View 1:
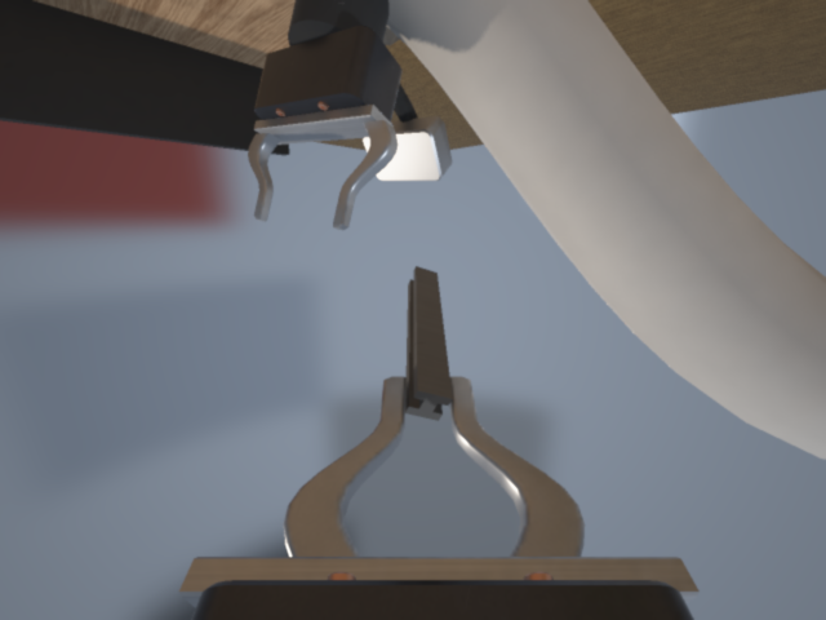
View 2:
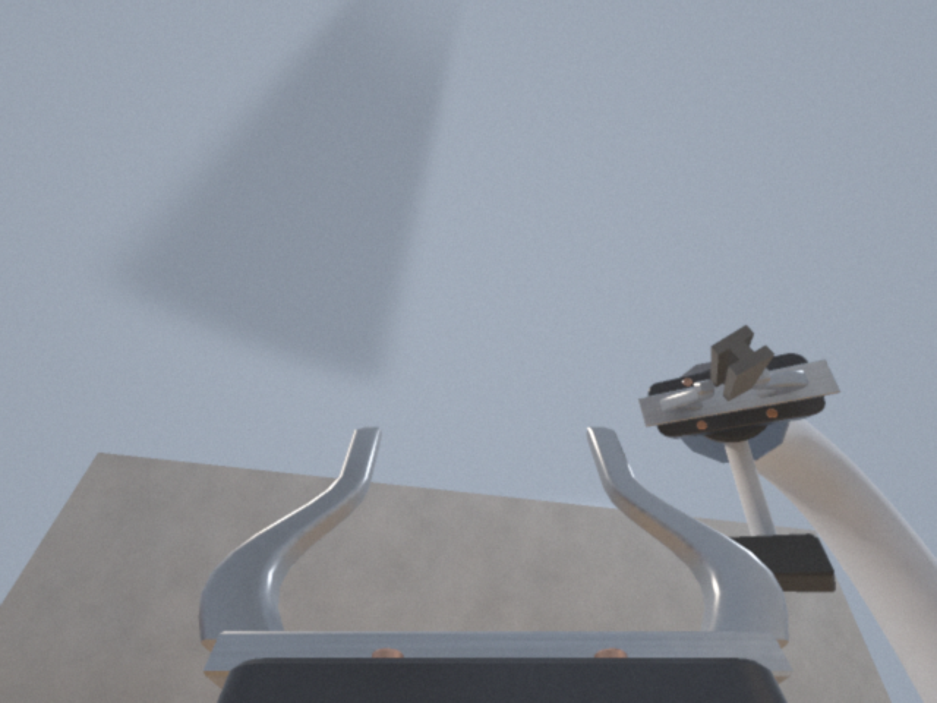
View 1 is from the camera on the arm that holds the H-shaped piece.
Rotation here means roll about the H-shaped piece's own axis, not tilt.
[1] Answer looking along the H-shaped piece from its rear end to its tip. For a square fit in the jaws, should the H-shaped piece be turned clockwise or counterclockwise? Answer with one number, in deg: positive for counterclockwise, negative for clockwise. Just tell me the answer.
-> 20

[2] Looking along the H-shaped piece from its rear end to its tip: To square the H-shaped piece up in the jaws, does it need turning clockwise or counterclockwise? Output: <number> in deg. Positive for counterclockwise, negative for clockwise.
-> 20

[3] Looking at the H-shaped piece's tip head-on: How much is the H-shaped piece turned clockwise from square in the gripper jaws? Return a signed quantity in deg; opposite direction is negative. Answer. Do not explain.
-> -20

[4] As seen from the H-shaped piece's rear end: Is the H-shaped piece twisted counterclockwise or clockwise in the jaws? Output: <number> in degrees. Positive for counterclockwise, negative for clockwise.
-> -20
